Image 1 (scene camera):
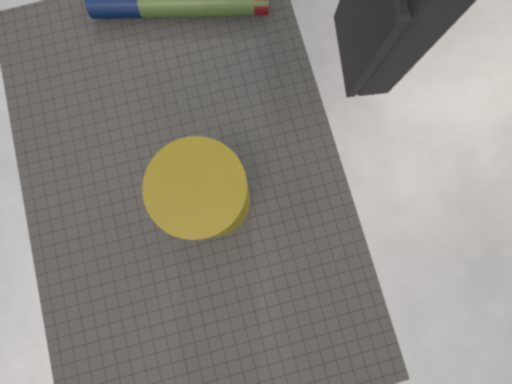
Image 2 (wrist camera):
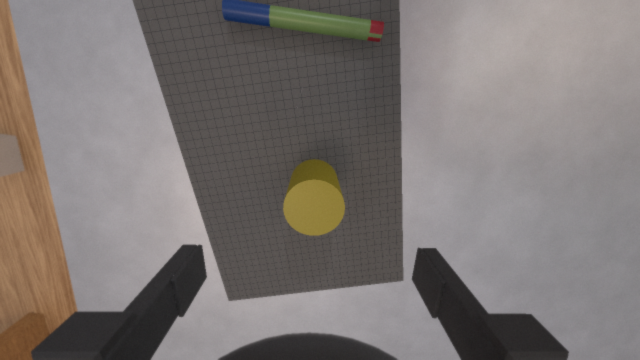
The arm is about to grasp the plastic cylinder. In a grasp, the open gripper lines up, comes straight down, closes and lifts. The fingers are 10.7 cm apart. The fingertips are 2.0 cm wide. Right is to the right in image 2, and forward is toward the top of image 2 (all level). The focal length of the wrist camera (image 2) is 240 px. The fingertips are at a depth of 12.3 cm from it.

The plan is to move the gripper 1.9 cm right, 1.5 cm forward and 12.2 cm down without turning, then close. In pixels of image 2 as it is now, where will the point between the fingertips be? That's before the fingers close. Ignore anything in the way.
[332, 168]

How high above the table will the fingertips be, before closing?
3.4 cm

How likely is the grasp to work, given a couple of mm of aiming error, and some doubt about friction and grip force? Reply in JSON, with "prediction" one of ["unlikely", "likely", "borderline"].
{"prediction": "unlikely"}
